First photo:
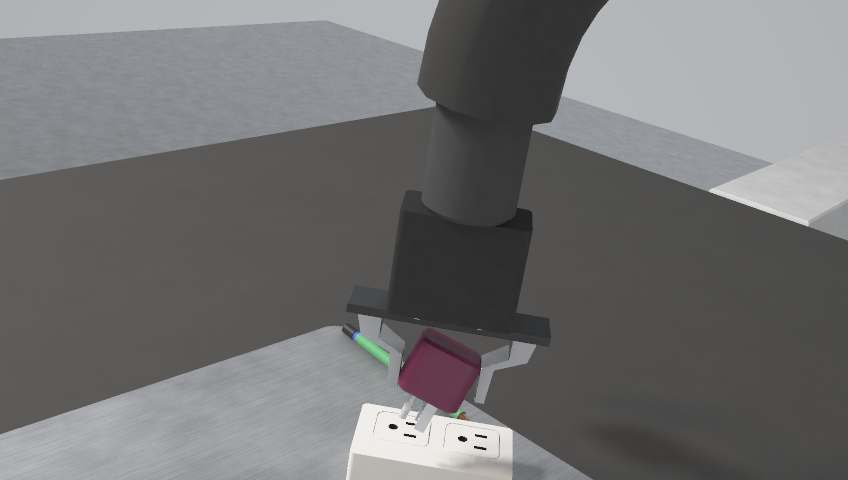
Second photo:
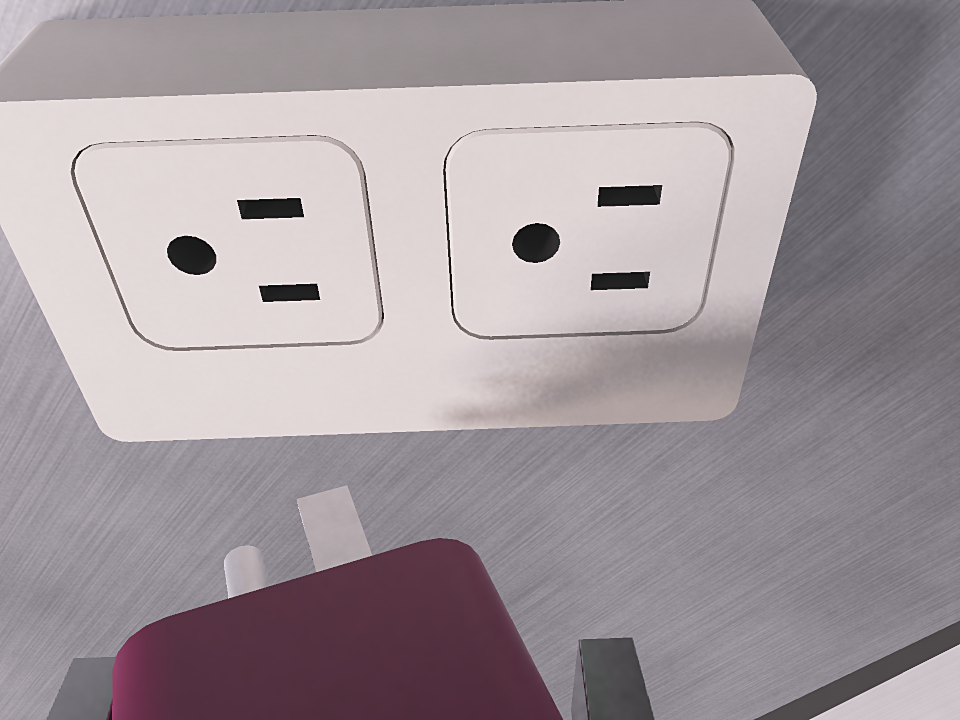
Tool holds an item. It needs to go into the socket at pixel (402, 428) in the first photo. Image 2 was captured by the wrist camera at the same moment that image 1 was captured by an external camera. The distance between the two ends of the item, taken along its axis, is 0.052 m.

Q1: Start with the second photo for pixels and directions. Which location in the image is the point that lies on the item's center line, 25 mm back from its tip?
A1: (329, 704)
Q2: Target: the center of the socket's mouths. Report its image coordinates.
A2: (239, 254)
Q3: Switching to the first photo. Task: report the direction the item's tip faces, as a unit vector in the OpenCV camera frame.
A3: [-0.47, 0.87, 0.18]
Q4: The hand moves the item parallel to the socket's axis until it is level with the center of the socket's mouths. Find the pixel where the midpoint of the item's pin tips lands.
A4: (405, 456)
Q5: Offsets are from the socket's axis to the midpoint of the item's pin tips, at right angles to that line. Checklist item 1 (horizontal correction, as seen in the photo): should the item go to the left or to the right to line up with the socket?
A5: Left
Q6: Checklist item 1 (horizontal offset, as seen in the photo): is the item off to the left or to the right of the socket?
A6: Right
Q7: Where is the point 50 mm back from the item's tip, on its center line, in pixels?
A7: (452, 348)
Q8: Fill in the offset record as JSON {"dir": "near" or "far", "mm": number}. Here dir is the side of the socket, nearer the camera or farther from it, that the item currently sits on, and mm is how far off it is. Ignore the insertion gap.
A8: {"dir": "near", "mm": 28.2}
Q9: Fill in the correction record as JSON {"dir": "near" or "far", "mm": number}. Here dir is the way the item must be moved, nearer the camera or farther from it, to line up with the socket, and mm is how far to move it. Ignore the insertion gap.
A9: {"dir": "far", "mm": 28.2}
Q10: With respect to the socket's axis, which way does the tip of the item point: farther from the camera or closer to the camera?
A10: closer
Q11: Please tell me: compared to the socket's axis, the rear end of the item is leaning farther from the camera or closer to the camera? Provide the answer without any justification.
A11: farther
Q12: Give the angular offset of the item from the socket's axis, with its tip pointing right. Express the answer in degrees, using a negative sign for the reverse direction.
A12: -19
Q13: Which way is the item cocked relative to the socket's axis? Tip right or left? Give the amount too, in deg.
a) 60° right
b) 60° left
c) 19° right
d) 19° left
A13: d
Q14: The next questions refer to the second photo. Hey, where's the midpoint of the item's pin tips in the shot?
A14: (290, 544)
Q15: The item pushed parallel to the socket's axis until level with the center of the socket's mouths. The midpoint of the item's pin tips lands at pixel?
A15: (312, 410)
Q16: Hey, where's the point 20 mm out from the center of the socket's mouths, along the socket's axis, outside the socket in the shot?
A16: (205, 364)
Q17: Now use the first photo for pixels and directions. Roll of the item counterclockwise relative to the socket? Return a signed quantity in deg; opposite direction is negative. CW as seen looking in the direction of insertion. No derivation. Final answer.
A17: 0
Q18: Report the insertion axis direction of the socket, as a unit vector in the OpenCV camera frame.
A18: [-0.14, 0.91, 0.38]
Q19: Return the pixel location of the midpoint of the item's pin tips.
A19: (410, 422)
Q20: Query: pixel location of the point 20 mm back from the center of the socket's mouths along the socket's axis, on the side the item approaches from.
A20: (407, 400)
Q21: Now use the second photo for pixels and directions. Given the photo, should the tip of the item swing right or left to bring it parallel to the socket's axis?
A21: right
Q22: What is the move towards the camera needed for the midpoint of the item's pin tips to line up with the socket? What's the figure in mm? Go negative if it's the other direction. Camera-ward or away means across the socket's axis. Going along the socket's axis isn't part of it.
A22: 25.0
